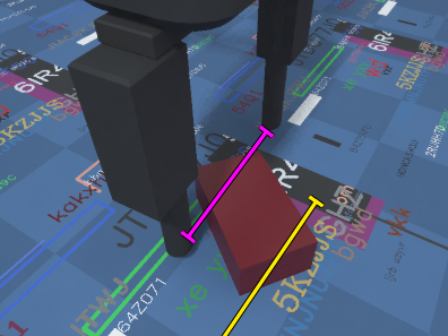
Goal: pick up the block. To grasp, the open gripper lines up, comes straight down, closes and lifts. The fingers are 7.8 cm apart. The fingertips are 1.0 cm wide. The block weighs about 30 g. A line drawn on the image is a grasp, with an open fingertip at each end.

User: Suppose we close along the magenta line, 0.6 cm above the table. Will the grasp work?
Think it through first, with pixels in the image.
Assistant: Open fingertips: (188, 237) and (266, 131)
Way in: clear.
The fingers overlap it by 1.4 cm from their tips.
They meet a corner or a slope.
That's too steep for friction to hold.
Answer: No
